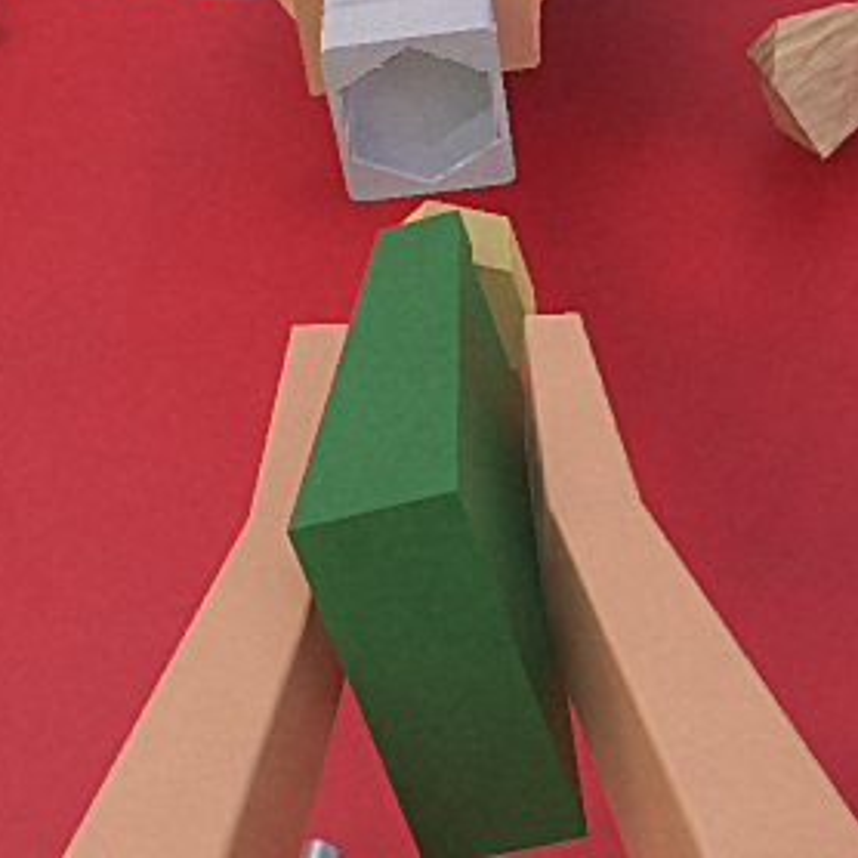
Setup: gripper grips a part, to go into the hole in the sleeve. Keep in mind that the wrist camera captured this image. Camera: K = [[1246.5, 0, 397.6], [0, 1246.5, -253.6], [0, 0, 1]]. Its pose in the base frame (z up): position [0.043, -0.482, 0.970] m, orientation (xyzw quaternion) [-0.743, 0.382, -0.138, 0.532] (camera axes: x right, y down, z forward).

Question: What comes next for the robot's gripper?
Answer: Swing the part's rear end 4 degrees to the right and 12 degrees further from the camera, pivoting on its tip. Roll it 11 degrees clockwise, as seen from its rear end. Move the part 2.5 mm to the left and 2.3 mm nearer to the camera. Then push it straight in.
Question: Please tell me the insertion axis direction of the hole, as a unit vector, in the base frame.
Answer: [0.72, 0.70, 0.00]
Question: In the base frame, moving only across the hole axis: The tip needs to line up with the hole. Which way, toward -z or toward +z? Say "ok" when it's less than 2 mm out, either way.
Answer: +z
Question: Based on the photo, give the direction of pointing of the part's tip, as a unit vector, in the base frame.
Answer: [0.72, 0.66, -0.21]
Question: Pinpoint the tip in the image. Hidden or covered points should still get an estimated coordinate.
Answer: (452,268)
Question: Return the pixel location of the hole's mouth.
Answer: (420,117)
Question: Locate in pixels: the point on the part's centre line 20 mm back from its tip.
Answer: (448,409)
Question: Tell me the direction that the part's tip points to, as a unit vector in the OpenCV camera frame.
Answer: [0.06, -0.21, 0.98]
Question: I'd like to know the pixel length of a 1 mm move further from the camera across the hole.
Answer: 6.8
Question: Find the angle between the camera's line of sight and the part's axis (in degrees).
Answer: 35
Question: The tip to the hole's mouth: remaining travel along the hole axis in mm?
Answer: 20.4 mm
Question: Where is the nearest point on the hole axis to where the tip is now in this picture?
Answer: (426,252)
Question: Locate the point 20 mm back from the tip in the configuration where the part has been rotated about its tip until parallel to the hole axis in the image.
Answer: (464,446)
